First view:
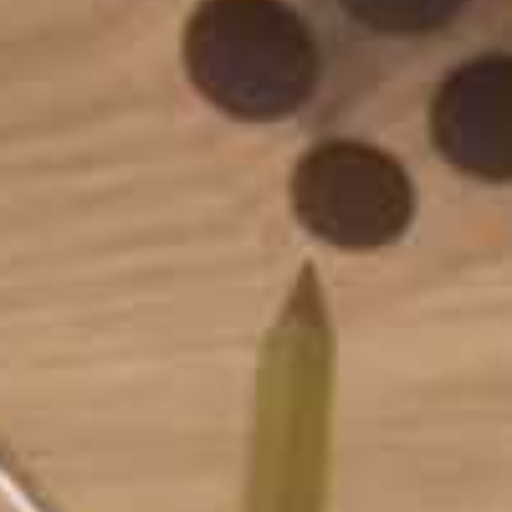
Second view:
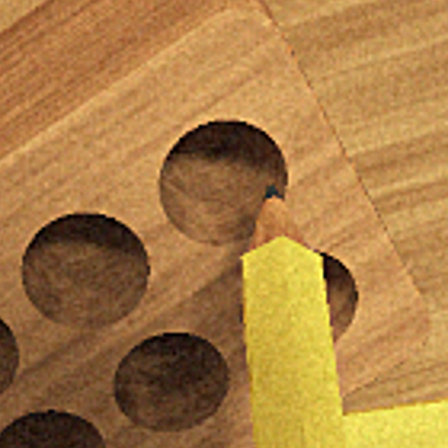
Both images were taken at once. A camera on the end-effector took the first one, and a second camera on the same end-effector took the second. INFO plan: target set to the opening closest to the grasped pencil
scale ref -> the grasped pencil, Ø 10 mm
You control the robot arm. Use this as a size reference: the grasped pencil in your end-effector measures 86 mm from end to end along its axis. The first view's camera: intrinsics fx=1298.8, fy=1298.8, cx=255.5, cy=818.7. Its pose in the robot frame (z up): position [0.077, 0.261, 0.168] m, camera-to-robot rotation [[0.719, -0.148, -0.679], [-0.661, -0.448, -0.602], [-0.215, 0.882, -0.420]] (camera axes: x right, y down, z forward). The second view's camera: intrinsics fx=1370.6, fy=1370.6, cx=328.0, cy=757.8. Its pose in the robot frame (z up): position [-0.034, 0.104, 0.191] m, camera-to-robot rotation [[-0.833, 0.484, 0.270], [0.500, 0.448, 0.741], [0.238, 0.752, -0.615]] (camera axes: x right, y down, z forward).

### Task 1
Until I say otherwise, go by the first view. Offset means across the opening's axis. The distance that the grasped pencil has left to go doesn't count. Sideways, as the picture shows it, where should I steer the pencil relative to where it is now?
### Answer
Further right
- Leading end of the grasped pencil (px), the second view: [271, 188]
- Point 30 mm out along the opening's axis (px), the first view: [303, 378]
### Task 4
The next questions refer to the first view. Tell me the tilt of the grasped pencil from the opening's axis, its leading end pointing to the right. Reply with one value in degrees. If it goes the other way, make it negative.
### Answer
-7
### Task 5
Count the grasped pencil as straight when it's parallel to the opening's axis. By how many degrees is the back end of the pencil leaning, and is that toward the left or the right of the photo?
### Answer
7°, toward the right.
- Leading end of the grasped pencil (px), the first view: [309, 264]
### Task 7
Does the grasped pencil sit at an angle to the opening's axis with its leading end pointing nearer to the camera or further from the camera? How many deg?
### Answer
7° further
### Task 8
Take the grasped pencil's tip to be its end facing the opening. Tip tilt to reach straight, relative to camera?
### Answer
7° toward the camera.
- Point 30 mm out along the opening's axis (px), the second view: [276, 320]
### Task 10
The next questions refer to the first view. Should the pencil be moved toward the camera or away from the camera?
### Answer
toward the camera
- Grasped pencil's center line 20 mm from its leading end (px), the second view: [282, 294]
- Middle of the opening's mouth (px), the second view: [223, 184]
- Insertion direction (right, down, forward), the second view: [-0.24, -0.75, 0.61]
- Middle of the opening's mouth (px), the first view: [352, 197]
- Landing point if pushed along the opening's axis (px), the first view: [321, 220]
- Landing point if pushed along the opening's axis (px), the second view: [257, 156]
